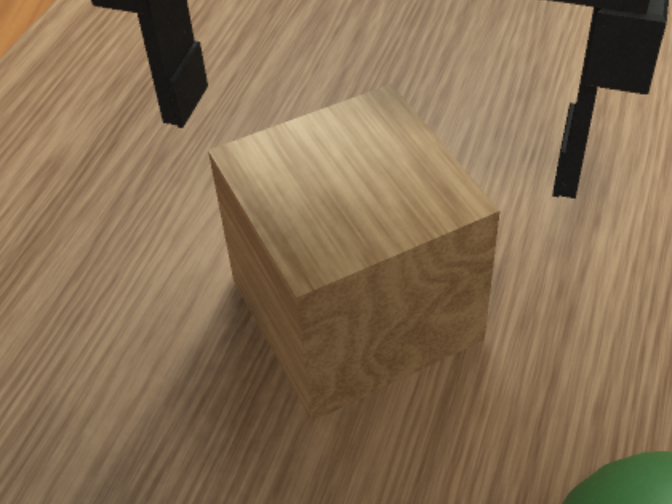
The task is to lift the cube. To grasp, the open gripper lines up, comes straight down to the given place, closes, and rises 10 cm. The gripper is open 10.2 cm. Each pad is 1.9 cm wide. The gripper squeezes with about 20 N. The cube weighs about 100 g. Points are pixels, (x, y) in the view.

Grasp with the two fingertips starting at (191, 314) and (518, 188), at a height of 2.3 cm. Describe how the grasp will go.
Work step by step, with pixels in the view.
Way in: clear.
The fingers overlap it by 3.2 cm from their tips.
Width at the pads: 5.4 cm
Once gripped, the pads press on it head-on.
Weight: about 100 g
Center of mass: (352, 249), 0.3 cm horizontally from the middle of where it's gripped
The pads can hold that.
Answer: It's held firmly, and lifts cleanly.
